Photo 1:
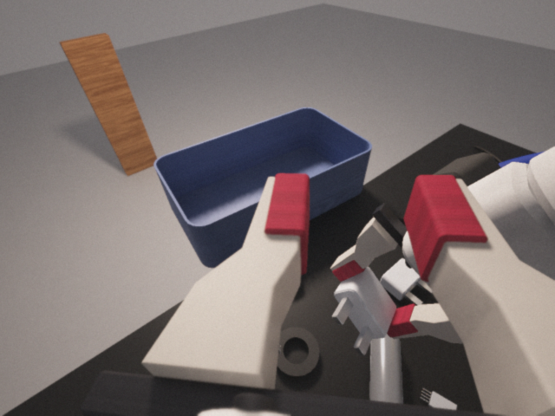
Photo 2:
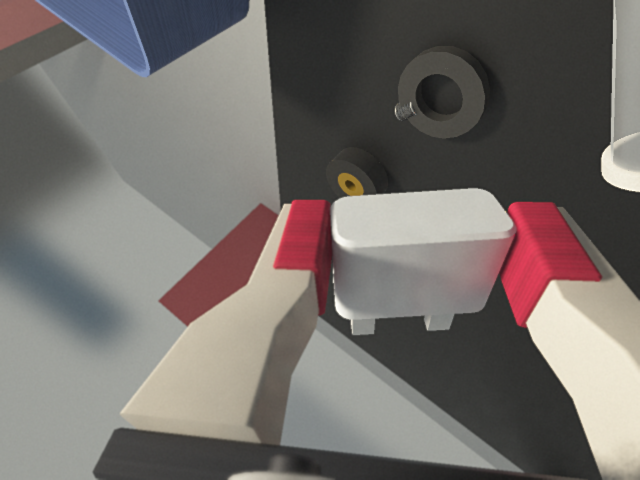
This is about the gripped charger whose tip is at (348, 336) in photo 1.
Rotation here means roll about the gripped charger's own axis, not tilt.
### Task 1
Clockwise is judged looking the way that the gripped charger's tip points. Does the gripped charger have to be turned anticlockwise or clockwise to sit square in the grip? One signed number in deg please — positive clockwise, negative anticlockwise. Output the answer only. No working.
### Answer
9
